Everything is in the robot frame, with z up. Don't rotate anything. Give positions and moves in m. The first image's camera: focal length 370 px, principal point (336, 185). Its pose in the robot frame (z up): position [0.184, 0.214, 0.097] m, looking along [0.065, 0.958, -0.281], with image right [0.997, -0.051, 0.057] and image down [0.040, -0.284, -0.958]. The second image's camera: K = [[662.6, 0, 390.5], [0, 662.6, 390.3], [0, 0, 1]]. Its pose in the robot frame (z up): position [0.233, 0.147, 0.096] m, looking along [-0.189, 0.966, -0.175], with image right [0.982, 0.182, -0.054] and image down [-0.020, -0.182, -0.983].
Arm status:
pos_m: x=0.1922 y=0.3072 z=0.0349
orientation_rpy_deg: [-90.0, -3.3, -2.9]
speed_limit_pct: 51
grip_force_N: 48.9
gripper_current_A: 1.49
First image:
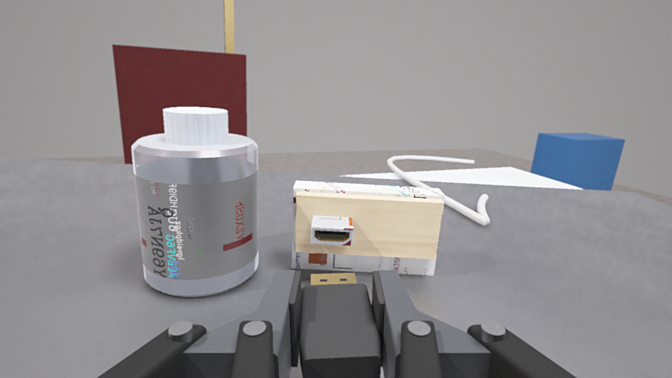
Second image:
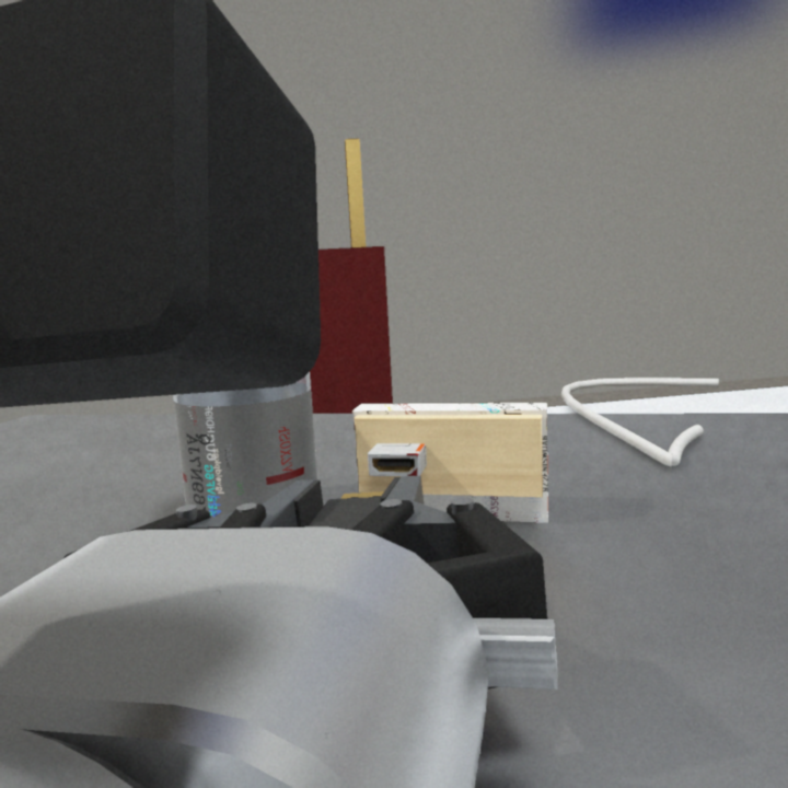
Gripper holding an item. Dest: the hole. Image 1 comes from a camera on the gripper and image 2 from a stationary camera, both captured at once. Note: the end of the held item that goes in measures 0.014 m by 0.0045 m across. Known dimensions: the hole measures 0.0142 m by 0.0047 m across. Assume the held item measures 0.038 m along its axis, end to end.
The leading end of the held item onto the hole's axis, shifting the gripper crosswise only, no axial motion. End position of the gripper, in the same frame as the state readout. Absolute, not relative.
x=0.1915 y=0.3072 z=0.0352
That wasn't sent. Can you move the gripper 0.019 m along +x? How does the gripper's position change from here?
x=0.0190 y=0.0000 z=0.0000
